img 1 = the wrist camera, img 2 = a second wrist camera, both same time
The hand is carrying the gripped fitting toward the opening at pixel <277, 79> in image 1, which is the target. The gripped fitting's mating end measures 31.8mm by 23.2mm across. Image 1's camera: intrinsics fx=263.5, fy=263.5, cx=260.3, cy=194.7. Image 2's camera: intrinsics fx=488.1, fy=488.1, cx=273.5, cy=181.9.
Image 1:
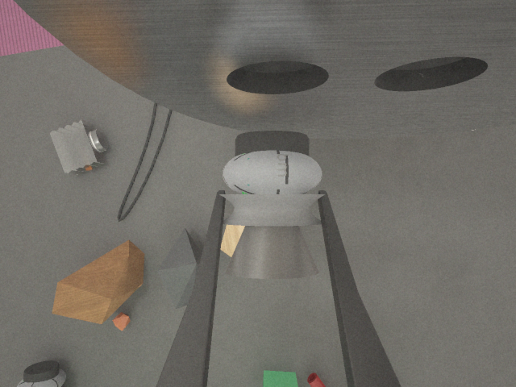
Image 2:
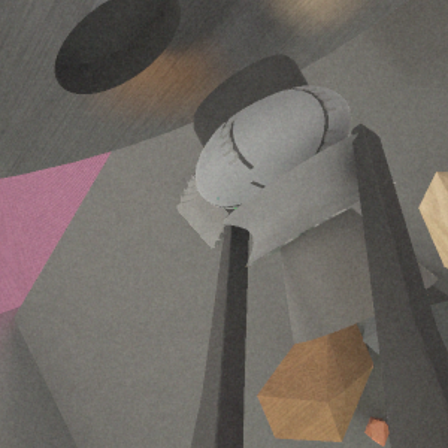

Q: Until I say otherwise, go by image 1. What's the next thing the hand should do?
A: Shift the gripped fitting 2 mm right and 29 mm closer to the camera. Then slide it straight in.
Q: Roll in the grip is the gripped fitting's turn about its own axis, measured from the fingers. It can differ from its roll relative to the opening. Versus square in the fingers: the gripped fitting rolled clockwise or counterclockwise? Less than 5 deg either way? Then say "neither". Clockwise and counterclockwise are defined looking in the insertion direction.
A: neither
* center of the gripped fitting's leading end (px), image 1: (272, 136)
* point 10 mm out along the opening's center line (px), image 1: (277, 111)
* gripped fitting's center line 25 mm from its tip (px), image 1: (272, 195)
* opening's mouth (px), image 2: (119, 46)
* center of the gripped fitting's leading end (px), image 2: (240, 93)
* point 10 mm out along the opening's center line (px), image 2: (140, 88)
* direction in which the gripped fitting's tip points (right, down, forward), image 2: [-0.47, -0.87, 0.17]
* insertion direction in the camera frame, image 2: [-0.47, -0.86, 0.18]
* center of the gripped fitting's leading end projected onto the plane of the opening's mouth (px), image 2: (219, 54)
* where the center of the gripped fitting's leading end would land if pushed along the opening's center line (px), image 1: (271, 110)
